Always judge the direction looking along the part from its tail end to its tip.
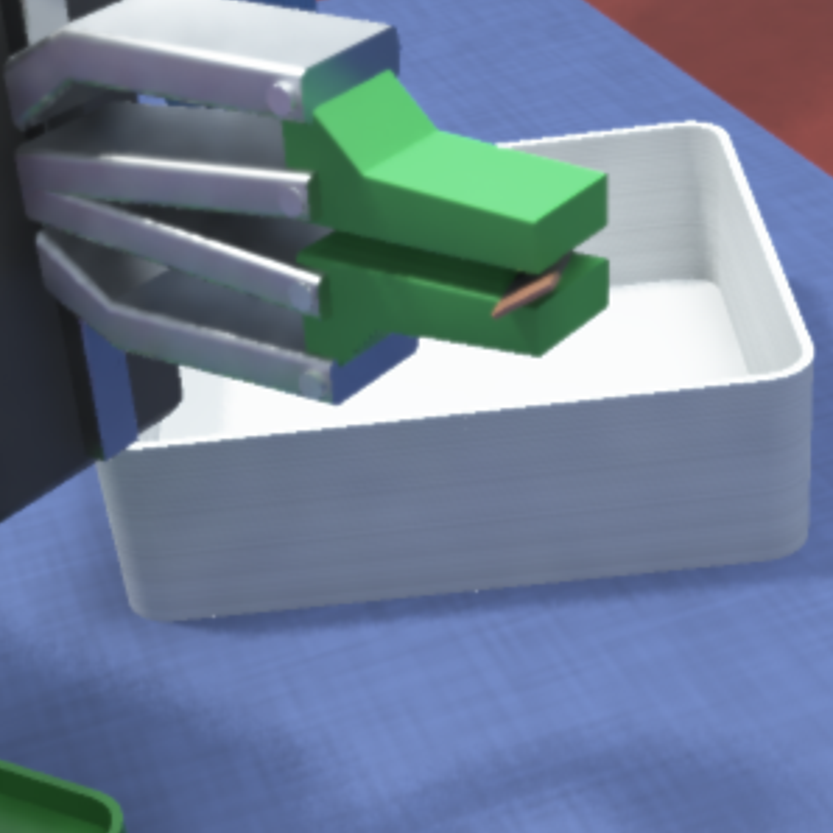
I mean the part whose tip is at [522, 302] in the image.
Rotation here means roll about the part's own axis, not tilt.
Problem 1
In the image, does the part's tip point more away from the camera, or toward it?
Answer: Toward
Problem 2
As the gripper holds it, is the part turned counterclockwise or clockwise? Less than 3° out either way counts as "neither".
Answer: Clockwise
